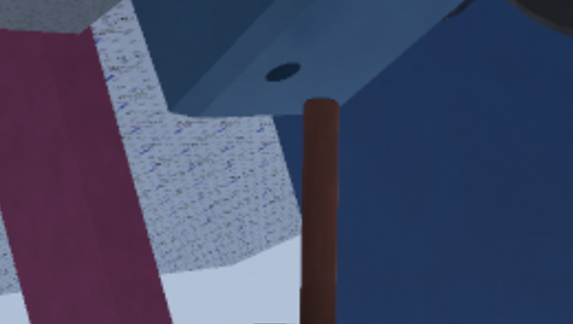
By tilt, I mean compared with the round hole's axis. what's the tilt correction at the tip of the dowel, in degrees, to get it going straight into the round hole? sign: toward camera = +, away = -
-4.5°

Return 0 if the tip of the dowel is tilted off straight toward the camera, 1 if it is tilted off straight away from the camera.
0

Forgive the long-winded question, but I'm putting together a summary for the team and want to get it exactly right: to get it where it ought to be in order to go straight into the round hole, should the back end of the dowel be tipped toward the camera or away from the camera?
Toward

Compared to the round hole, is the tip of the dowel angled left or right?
Right.

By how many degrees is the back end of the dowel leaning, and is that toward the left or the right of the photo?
20.8°, toward the left.

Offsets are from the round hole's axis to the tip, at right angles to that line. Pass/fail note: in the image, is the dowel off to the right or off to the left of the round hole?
Off to the right

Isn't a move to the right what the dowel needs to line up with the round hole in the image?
No

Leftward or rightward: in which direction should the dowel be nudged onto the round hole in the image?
Leftward
